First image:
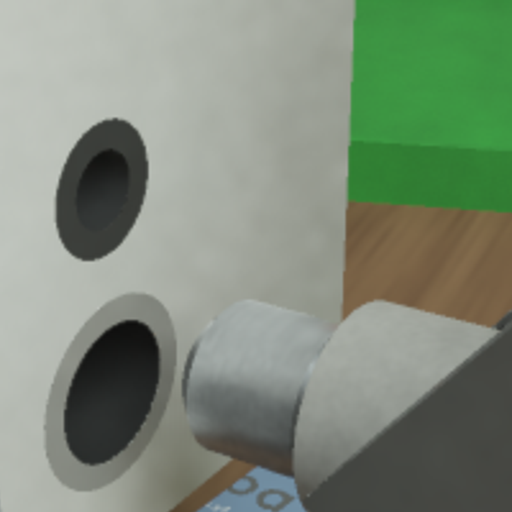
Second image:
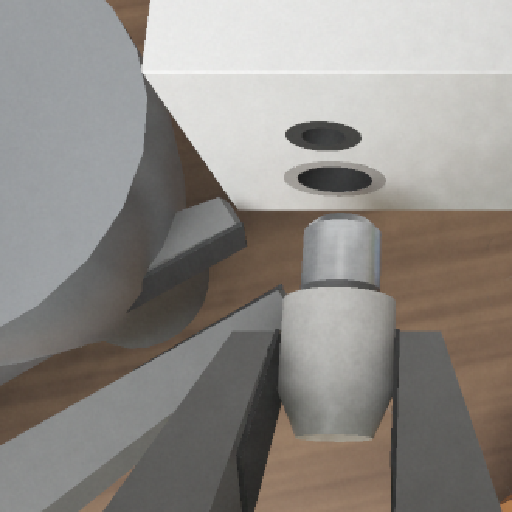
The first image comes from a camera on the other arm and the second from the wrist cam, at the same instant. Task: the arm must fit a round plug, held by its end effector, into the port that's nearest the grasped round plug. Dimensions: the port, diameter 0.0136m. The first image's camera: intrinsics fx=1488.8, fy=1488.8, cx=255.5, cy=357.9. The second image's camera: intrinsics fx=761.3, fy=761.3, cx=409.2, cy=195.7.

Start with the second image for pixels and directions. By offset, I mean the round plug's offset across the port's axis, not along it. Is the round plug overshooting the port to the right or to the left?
right
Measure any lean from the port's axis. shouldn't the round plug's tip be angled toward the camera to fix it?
yes
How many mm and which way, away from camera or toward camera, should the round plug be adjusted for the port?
5 mm away from the camera.
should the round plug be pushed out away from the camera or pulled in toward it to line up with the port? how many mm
pushed out away from the camera, 5 mm
